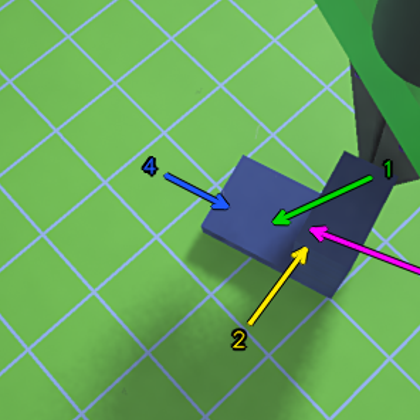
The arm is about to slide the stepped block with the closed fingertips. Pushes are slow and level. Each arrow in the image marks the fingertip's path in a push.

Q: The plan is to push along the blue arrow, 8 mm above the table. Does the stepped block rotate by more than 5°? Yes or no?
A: No
